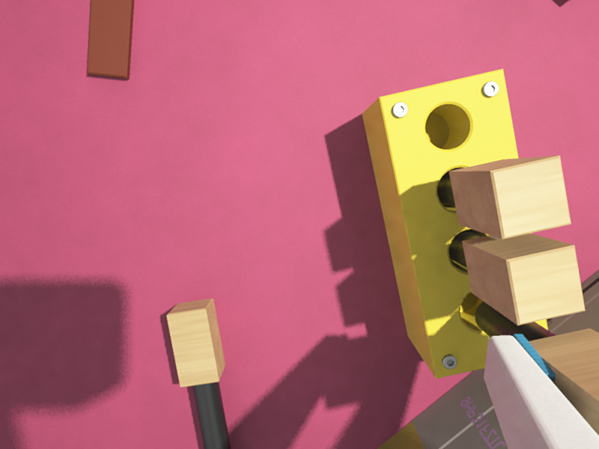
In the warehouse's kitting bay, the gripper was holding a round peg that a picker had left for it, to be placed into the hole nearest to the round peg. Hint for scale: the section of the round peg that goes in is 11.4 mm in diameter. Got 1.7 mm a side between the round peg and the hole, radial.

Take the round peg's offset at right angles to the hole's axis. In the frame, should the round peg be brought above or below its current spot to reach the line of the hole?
Below
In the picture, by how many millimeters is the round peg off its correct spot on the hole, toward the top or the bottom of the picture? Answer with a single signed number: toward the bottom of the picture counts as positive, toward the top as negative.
-0.8 mm
